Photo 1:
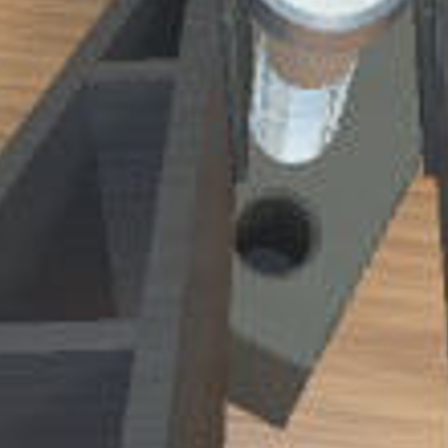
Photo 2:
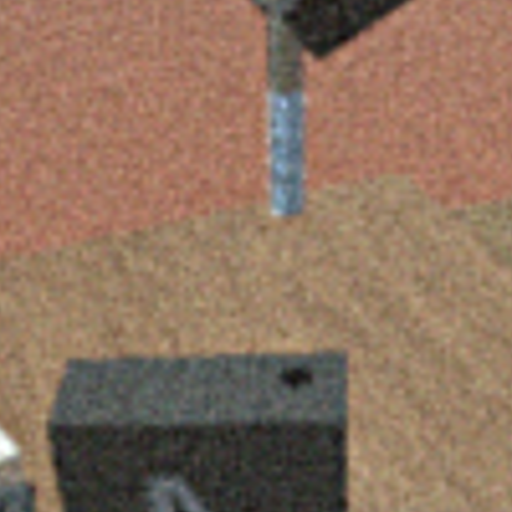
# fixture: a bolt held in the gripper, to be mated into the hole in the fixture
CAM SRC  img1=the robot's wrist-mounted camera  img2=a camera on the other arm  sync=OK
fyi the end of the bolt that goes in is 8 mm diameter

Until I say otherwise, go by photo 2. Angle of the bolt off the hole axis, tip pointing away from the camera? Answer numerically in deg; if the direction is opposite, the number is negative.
0

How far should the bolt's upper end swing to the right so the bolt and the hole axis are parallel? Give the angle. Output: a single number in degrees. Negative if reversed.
-1

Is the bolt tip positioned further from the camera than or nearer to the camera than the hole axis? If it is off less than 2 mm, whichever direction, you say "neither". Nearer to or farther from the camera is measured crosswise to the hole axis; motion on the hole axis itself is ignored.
neither

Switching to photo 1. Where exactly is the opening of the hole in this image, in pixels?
(273, 233)

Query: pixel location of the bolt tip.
(292, 123)

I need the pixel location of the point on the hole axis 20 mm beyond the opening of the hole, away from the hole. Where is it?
(281, 194)

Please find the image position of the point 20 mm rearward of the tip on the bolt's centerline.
(305, 65)

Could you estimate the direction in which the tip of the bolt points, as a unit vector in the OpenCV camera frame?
[-0.09, 0.34, 0.94]

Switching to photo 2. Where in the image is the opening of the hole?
(297, 375)

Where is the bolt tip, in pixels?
(287, 209)

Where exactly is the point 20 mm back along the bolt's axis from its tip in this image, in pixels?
(286, 119)

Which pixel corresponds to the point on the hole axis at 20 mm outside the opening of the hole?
(295, 302)

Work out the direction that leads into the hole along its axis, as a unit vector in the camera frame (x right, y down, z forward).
[0.12, 0.77, 0.62]

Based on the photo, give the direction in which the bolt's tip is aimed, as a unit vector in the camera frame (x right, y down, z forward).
[0.11, 0.78, 0.62]

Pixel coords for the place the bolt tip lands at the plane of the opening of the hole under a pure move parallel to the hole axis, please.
(292, 377)

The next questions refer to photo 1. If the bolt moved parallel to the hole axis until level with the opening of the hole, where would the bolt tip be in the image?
(272, 221)
